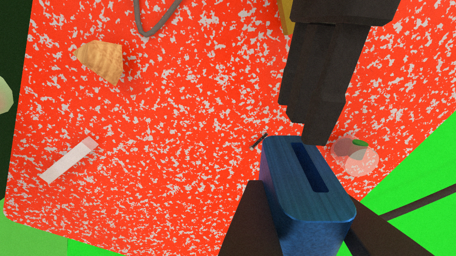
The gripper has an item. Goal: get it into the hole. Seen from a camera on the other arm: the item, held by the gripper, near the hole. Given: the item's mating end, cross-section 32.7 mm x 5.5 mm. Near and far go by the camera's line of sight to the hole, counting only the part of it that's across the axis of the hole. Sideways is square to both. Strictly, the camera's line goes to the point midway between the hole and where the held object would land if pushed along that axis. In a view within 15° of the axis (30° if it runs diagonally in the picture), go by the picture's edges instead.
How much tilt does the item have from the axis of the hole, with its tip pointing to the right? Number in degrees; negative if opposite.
-4.1
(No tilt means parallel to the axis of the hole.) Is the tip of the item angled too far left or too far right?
Too far left
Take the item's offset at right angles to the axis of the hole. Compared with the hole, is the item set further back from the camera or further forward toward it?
Further forward
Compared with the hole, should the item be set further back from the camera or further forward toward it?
Further back
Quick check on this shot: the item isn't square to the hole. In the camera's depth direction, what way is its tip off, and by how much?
Toward the camera, 4.0°
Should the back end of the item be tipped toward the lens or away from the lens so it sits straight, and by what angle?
Toward the lens, 4.0°
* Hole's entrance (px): (306, 163)
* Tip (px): (296, 119)
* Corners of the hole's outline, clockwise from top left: (289, 142), (301, 142), (330, 192), (313, 192)
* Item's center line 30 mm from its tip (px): (328, 5)
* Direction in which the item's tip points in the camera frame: [-0.09, 0.88, 0.47]
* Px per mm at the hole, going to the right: 2.4
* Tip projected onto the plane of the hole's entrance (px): (283, 188)
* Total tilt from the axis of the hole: 5.8°
